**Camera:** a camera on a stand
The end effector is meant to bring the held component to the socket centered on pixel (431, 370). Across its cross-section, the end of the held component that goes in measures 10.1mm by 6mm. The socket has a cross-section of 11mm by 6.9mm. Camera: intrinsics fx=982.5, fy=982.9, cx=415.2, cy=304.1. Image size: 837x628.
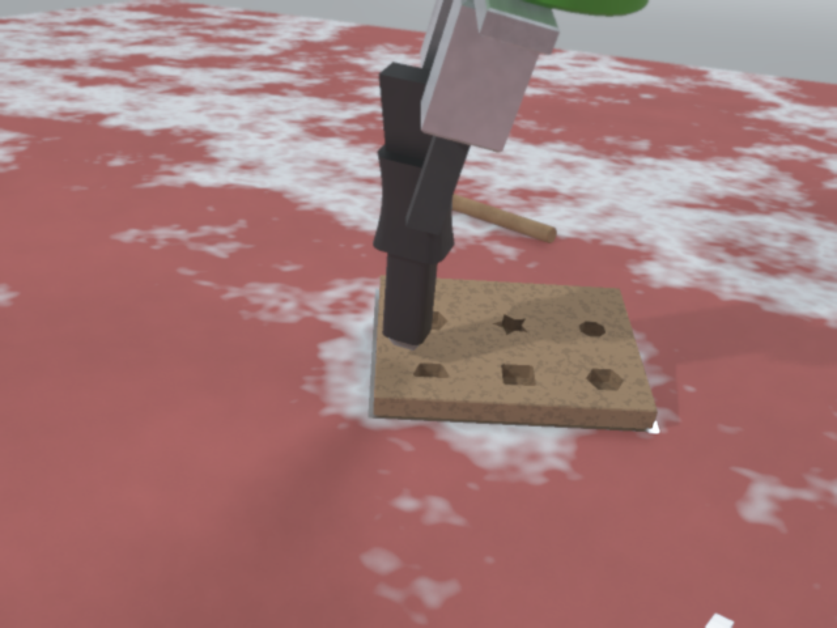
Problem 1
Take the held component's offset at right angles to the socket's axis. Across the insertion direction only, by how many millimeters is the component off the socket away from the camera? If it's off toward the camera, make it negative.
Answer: +6 mm

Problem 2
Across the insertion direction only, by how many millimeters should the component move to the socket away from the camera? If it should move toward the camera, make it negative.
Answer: -6 mm

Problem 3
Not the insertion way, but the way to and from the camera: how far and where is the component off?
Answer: 6 mm too far from the camera

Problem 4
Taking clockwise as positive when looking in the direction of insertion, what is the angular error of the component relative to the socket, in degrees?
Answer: 22°

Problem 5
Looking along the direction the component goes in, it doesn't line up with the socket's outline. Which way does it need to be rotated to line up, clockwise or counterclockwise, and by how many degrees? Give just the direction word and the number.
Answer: counterclockwise 22

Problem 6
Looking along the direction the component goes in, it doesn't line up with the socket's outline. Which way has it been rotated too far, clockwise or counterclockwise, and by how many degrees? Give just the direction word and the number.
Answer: clockwise 22

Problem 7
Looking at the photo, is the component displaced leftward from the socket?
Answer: Yes
